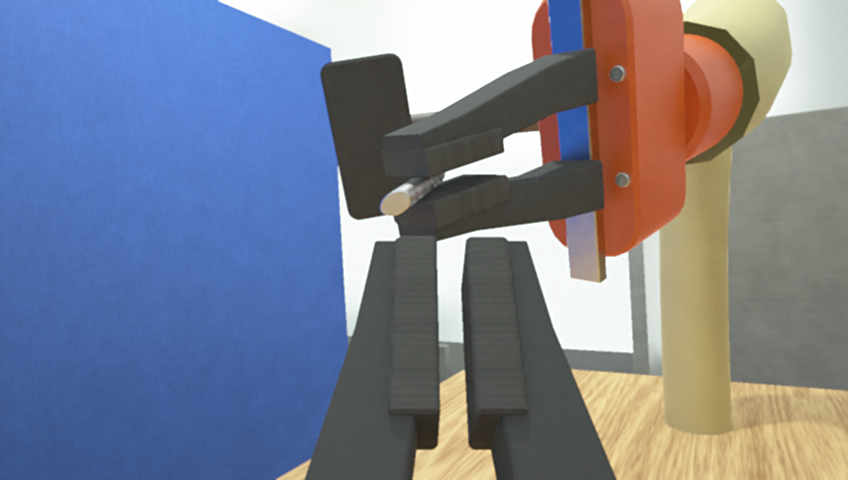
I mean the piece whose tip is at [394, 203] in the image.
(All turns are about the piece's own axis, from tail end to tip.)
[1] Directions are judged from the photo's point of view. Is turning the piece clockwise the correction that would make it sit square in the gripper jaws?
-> yes
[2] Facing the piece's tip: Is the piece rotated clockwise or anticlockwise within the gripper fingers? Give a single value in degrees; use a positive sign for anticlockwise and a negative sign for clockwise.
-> 24
